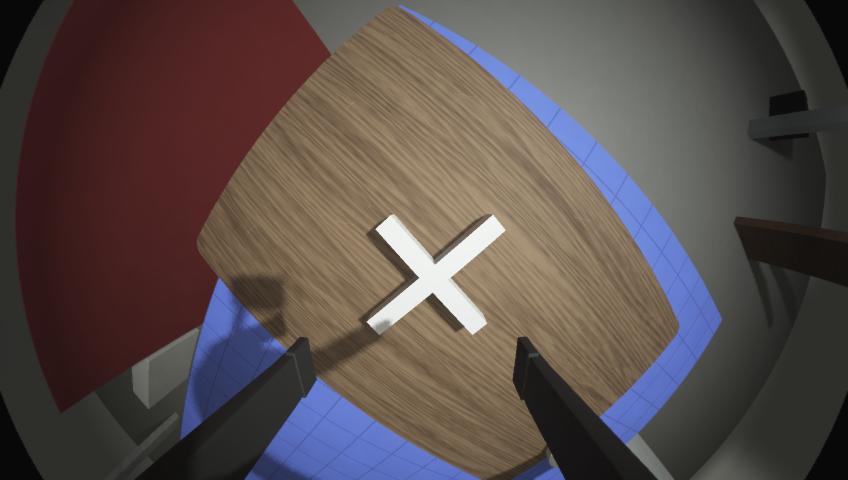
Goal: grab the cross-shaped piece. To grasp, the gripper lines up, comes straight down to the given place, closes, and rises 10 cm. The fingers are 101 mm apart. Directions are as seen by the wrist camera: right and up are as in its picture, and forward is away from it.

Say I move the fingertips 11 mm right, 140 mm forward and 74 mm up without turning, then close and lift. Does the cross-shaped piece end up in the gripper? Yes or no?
No

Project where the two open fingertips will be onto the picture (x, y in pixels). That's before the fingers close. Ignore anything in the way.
(376, 226) and (482, 224)

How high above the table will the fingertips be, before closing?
9 mm
